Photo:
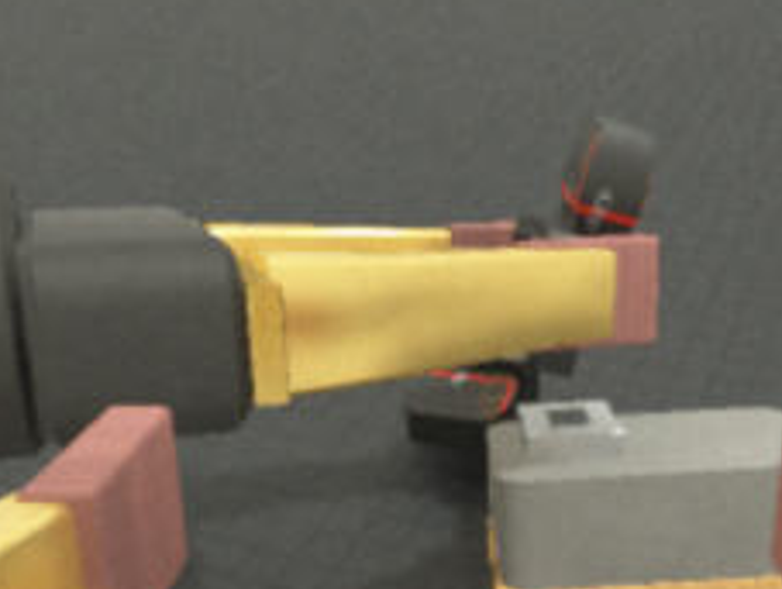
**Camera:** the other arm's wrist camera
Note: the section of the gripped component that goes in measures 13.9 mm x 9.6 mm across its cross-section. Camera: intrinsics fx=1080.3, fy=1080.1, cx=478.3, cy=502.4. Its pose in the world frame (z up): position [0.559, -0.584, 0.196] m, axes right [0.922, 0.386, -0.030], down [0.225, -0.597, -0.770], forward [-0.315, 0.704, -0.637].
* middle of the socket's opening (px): [568, 417]
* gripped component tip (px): [548, 366]
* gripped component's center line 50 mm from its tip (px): [608, 165]
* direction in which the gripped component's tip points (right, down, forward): [-0.25, 0.88, 0.39]
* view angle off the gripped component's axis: 75°
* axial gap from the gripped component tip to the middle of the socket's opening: 12.4 mm
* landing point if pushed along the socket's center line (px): [550, 414]
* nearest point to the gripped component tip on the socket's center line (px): [567, 368]
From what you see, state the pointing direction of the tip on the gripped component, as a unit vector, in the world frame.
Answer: [-0.16, -0.35, -0.92]
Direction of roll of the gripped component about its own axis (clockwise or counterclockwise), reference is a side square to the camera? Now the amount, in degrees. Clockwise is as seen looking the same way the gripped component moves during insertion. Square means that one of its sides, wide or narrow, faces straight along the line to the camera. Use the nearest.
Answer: Can't tell exactly from this view: somewhere between 6° clockwise and 23° counterclockwise. A closer look or another angle would help.
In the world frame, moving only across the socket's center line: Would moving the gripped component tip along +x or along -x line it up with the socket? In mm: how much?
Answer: +x, 5.3 mm
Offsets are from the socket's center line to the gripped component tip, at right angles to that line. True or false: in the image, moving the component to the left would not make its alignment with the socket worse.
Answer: False
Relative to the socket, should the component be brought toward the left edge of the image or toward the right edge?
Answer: It should be brought toward the right edge.
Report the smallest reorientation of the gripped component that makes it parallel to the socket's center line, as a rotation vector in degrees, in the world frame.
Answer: [4, -16, 6]
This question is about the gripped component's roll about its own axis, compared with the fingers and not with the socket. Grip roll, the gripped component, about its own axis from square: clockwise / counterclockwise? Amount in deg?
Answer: Unclear from this view: probably between 39° clockwise and 10° clockwise. A closer look or another angle would help.
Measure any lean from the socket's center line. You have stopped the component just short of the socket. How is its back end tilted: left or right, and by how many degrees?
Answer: Right, 18°
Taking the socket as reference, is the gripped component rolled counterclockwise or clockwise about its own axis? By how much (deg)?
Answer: Unclear from this view: probably between 14° clockwise and 15° counterclockwise. I'd look again from closer, or from another side.
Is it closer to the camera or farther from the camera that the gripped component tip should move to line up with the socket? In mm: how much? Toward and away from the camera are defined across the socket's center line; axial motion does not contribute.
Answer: Unclear from this view: probably between 10.0 mm closer and 3.0 mm farther. A closer look or another angle would help.
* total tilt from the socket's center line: 18°
